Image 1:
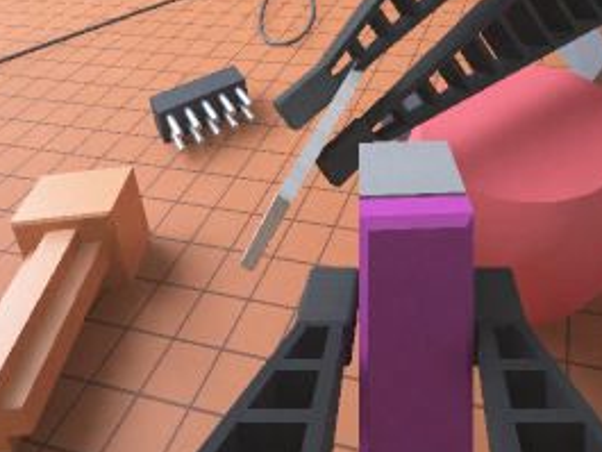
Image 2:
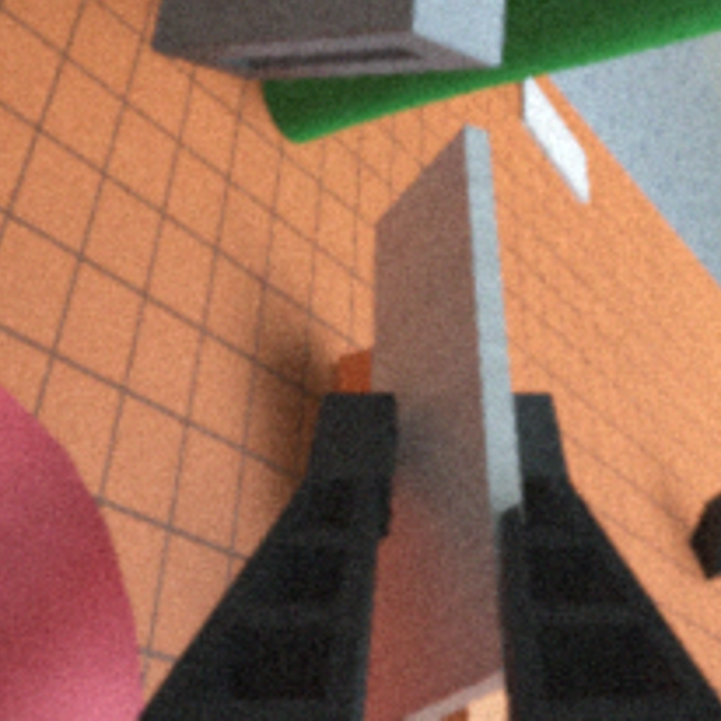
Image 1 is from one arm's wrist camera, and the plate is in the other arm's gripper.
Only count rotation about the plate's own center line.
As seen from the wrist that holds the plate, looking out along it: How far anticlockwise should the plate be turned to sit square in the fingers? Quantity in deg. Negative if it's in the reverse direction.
29
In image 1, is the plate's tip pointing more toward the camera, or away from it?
Toward
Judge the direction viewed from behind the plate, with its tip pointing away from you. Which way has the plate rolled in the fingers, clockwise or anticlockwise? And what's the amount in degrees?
Clockwise, 29°
